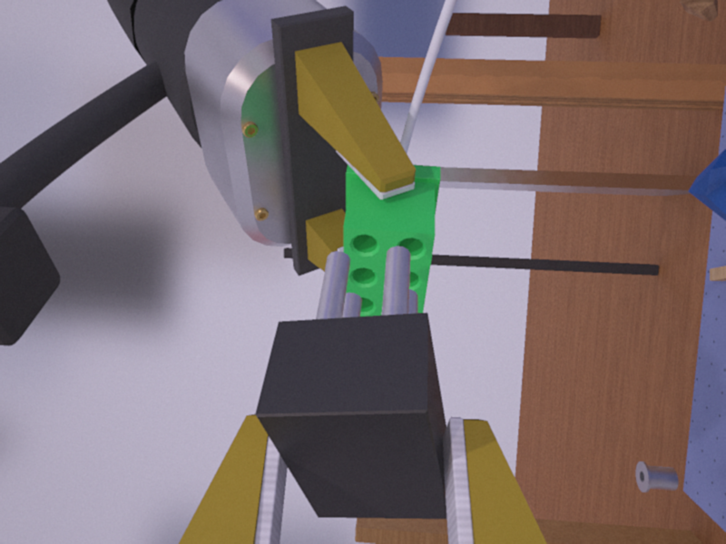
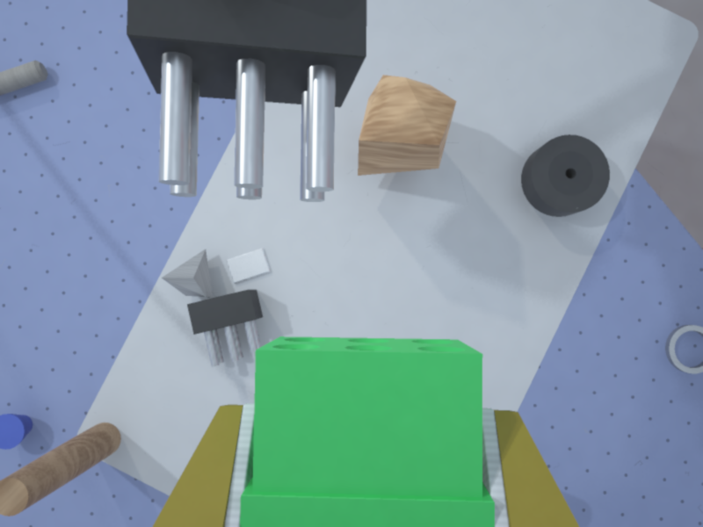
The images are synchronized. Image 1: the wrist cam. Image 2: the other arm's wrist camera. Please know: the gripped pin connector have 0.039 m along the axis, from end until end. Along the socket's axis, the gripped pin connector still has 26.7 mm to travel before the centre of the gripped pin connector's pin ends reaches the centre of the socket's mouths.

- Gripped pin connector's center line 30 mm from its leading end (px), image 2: (252, 27)
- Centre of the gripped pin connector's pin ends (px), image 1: (378, 298)
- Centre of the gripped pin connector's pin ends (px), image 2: (248, 192)
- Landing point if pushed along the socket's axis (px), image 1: (385, 218)
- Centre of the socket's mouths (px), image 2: (368, 344)
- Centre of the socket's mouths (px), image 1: (385, 279)
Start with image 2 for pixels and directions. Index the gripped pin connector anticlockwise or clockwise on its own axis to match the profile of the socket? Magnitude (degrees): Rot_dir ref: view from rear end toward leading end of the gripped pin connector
Clockwise, 12.3°
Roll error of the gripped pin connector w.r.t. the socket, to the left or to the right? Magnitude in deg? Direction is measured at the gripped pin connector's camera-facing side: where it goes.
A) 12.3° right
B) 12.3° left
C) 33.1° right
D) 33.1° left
A
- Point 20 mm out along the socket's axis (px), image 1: (381, 336)
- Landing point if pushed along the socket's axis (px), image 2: (245, 342)
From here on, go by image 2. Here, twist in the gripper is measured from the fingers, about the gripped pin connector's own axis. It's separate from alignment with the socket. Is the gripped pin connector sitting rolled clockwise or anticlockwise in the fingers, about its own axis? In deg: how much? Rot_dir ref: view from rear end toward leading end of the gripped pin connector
Anticlockwise, 11.2°
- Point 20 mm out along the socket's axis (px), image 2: (369, 231)
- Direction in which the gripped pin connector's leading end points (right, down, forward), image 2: [-0.01, 1.00, -0.04]
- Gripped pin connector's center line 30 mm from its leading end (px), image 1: (367, 425)
